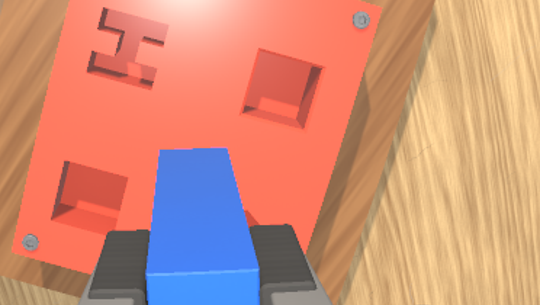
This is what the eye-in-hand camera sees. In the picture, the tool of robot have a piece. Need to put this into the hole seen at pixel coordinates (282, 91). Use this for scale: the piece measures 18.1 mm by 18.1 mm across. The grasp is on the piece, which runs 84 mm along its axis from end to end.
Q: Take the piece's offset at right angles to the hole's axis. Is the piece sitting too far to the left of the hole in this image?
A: Yes
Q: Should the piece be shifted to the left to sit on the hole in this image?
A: No
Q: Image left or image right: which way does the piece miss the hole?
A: Image left
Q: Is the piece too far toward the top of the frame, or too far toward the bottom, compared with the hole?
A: Too far toward the bottom
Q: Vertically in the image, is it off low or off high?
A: Low
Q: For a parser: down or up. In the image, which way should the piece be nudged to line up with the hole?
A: up
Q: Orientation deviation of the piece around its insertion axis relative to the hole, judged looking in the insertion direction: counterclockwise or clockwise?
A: counterclockwise
